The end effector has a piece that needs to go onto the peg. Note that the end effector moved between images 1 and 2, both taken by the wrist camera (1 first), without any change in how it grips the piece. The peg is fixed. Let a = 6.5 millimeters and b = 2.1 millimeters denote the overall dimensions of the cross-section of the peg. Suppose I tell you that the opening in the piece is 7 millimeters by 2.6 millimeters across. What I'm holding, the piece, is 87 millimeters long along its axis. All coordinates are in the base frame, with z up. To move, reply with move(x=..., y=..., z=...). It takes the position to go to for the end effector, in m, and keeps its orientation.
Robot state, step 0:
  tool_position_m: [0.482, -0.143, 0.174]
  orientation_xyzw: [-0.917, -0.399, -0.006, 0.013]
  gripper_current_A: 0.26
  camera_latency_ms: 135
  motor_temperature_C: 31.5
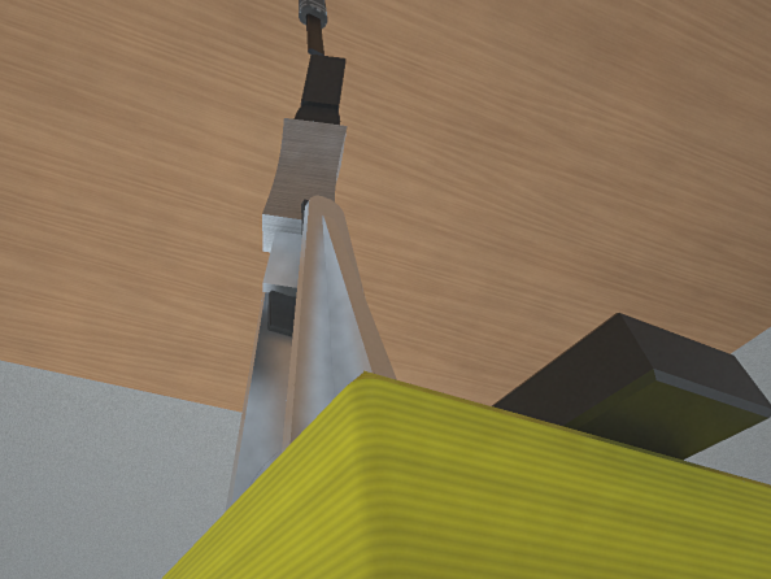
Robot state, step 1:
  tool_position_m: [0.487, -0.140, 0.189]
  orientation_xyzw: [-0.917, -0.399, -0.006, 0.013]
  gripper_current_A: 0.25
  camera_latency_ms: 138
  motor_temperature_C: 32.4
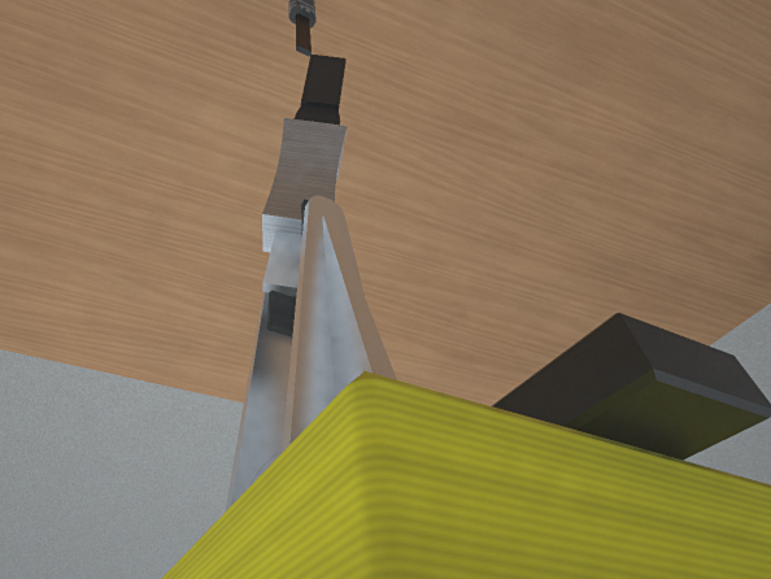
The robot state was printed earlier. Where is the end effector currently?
[0.487, -0.140, 0.189]

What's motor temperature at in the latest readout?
32.4 C
